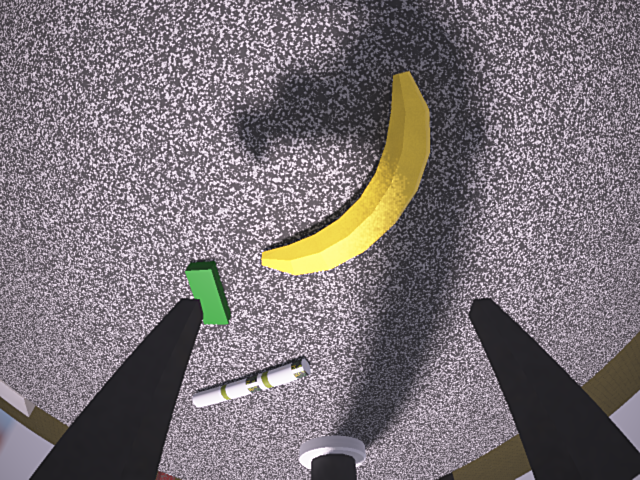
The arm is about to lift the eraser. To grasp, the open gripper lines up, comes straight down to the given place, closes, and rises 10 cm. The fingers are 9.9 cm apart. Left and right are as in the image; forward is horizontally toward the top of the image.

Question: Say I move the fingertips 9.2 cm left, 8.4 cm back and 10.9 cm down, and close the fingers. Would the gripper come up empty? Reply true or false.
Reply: false
